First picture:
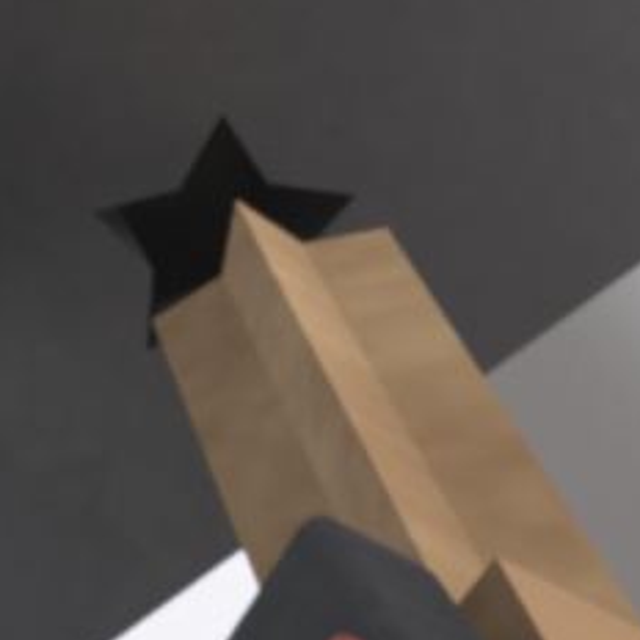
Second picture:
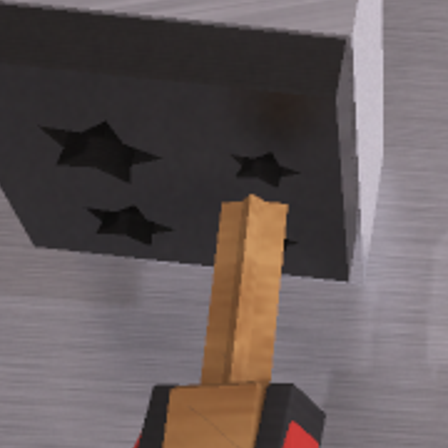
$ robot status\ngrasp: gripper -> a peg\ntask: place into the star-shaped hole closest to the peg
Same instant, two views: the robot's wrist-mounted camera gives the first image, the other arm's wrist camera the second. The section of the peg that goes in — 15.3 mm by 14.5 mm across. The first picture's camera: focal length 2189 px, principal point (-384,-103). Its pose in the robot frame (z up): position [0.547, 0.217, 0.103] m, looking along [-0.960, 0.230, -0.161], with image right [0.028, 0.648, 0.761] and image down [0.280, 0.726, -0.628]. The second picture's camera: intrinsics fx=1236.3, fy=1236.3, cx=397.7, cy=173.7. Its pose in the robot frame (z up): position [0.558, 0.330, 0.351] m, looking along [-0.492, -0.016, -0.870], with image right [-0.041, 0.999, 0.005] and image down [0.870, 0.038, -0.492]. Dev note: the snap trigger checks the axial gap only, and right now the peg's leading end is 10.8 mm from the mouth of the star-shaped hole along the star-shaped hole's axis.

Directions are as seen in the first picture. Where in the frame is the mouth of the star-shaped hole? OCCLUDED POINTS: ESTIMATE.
(224,243)
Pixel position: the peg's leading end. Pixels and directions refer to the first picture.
(282,306)
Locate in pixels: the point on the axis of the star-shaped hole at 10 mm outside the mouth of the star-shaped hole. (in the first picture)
(264,303)
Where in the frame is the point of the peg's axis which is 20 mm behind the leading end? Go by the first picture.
(377,491)
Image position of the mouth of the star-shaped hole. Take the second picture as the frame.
(262,169)
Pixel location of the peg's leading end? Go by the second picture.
(256,207)
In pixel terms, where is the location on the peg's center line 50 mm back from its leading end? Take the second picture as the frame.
(233,420)
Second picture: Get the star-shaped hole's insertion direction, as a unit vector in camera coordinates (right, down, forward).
[0.12, -0.86, 0.49]
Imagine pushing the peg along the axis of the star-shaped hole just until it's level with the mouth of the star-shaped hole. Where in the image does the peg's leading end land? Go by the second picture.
(264,167)
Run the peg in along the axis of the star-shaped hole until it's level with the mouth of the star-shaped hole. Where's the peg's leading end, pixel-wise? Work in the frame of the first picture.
(238,241)
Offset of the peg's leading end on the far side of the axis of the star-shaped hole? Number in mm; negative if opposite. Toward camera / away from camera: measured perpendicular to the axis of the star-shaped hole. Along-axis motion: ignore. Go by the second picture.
-0.9
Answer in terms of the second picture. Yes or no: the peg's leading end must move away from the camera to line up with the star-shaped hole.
yes
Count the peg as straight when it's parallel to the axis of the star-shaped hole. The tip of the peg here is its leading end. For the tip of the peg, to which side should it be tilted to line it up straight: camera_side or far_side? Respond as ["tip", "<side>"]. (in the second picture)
["tip", "far_side"]
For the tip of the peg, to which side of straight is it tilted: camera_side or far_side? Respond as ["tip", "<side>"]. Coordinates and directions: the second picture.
["tip", "camera_side"]
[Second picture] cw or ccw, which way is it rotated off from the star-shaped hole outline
ccw
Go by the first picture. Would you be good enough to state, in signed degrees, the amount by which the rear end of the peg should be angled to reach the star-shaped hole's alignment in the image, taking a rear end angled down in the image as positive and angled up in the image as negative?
-6°
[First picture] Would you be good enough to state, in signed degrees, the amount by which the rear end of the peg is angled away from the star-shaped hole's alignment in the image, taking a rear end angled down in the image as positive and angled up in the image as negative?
+6°
